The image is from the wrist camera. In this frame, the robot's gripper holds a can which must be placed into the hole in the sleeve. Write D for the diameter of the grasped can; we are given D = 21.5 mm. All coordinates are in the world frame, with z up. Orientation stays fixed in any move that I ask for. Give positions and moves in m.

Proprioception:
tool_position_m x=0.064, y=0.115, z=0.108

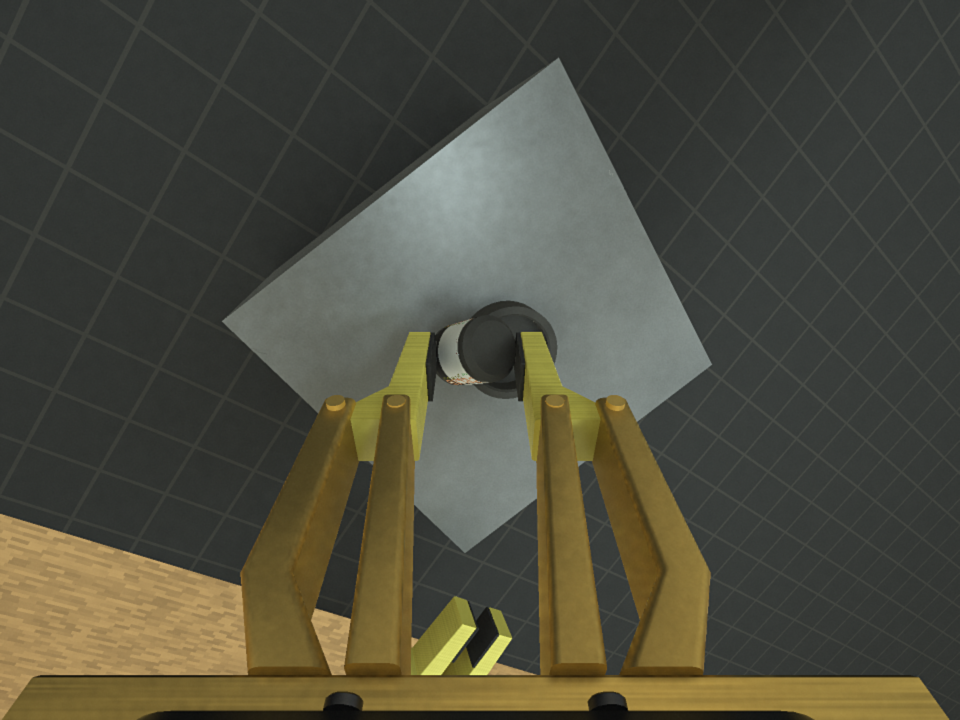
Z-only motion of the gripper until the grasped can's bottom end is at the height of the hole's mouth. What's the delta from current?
x=0.000, y=0.000, z=-0.008
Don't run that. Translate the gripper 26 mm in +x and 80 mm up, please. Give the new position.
x=0.090, y=0.115, z=0.188
